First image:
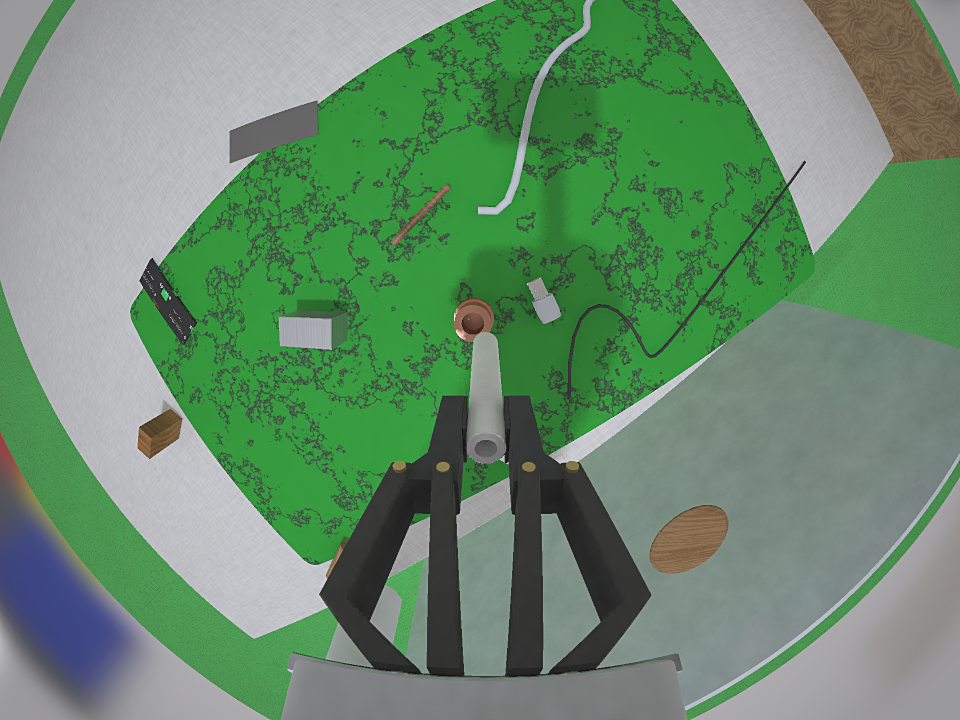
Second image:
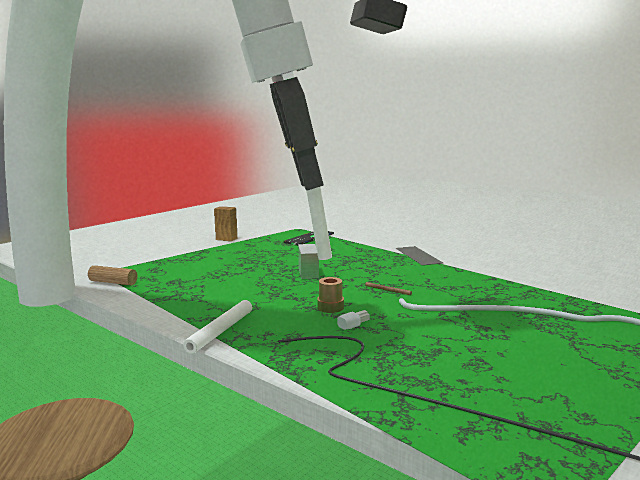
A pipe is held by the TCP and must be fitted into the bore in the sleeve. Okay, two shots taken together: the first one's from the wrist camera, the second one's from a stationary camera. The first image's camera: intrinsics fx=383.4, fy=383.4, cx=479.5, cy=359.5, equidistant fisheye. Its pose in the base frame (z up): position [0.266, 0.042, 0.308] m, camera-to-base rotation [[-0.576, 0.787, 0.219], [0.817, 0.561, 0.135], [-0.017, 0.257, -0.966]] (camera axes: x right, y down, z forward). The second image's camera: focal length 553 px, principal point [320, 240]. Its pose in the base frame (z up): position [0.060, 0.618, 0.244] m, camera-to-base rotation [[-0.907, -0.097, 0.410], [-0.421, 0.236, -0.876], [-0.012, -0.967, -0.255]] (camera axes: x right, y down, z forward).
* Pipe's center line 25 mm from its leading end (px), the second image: [321, 236]
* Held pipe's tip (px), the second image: [325, 257]
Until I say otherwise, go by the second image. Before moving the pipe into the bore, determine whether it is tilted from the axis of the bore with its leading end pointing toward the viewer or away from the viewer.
Away
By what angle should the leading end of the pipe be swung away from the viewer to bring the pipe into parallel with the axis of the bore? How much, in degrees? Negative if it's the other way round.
-2
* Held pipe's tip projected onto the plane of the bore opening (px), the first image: [485, 334]
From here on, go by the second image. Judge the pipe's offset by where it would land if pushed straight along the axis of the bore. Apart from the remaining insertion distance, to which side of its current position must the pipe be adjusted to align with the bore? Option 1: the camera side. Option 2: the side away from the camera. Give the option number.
2
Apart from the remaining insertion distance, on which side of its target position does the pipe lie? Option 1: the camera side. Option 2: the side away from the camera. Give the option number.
1
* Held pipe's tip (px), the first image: [485, 343]
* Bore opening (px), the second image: [330, 280]
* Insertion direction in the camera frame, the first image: [0.02, -0.26, 0.97]
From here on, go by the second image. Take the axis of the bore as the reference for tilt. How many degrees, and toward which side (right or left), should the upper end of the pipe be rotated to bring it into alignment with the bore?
9° to the right
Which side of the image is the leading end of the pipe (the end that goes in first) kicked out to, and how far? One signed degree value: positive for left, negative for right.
-9°
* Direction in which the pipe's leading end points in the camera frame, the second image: [0.16, 0.94, 0.28]
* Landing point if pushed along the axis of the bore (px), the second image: [325, 283]
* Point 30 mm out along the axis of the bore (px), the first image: [471, 331]
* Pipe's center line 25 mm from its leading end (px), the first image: [485, 358]
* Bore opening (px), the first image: [472, 323]
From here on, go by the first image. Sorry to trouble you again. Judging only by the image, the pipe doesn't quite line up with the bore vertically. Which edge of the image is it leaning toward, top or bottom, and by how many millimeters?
Bottom, 7.7 mm
